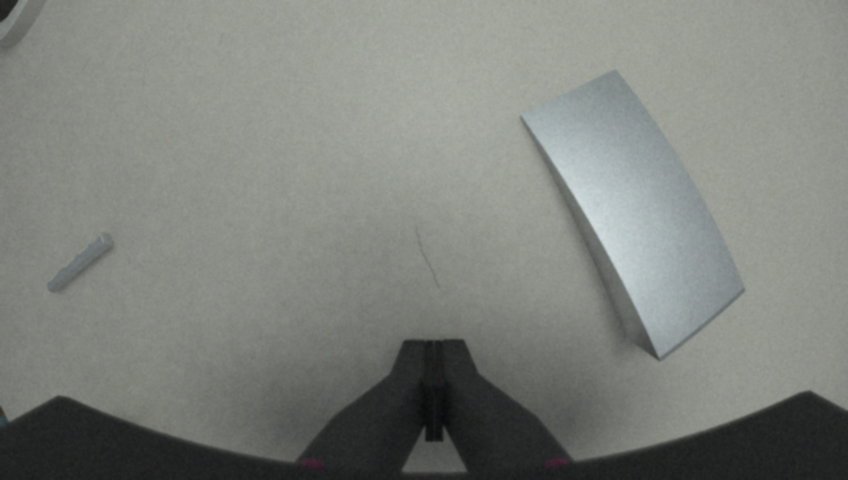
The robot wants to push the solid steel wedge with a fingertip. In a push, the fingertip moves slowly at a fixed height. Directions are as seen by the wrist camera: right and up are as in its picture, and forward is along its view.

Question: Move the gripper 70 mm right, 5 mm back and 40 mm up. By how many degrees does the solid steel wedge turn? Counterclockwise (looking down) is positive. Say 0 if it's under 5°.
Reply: 0

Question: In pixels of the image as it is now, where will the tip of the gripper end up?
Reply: [626, 251]

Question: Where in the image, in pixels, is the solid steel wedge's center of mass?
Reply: [652, 235]
